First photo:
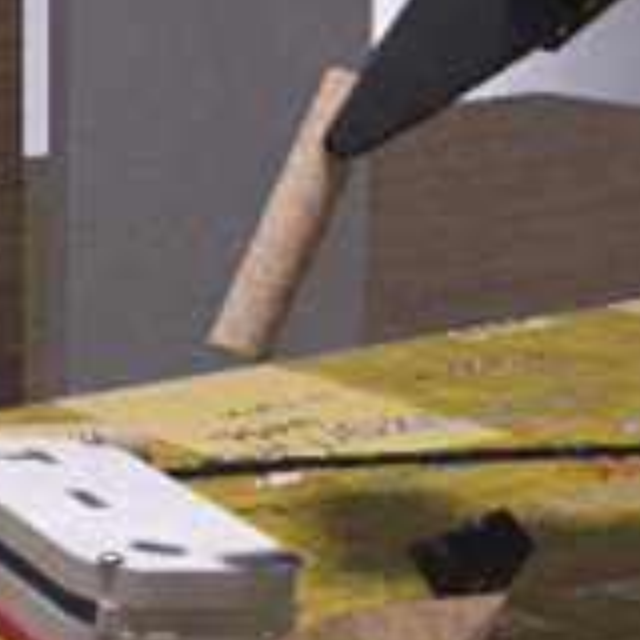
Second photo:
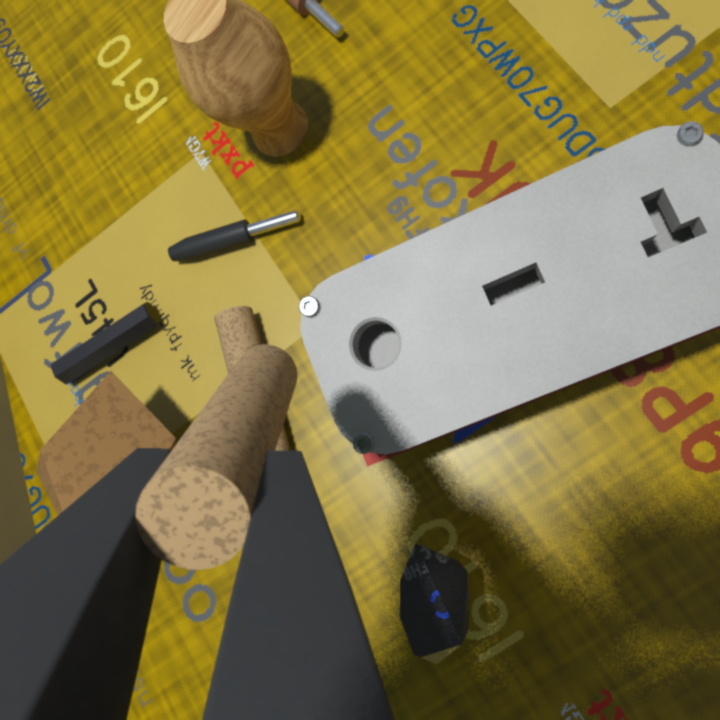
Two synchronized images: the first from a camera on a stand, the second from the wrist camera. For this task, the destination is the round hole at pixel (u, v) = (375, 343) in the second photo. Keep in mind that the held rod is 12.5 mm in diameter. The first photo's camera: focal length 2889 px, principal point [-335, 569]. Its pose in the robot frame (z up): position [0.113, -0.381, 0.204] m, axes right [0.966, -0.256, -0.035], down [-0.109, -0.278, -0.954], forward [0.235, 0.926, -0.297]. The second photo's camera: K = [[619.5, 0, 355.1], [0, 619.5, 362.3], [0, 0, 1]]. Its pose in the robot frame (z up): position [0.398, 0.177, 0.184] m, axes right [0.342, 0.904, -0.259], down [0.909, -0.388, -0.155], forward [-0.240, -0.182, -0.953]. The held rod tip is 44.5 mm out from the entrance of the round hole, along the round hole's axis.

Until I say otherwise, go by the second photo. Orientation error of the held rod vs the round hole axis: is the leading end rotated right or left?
left

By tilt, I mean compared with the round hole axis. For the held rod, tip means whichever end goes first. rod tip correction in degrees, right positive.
12

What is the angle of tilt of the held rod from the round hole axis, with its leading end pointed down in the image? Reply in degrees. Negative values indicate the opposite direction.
-18

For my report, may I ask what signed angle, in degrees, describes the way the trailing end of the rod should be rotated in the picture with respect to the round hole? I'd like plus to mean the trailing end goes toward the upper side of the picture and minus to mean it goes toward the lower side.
+18°

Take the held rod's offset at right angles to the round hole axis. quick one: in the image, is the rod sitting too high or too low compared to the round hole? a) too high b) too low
b

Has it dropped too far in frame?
Yes
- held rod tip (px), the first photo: [236, 353]
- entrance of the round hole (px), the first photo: [159, 546]
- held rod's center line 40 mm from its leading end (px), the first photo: [319, 168]
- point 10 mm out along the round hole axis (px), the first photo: [165, 499]
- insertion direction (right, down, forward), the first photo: [-0.07, 0.96, 0.27]
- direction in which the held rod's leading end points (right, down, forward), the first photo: [-0.39, 0.92, 0.08]
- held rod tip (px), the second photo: [266, 374]
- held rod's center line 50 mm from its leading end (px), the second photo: [210, 484]
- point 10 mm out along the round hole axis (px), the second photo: [367, 340]
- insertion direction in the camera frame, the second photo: [0.22, 0.05, 0.97]
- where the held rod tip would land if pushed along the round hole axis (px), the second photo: [325, 380]
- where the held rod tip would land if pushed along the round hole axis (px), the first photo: [209, 567]

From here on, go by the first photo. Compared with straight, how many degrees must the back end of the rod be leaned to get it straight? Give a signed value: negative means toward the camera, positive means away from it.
-14°
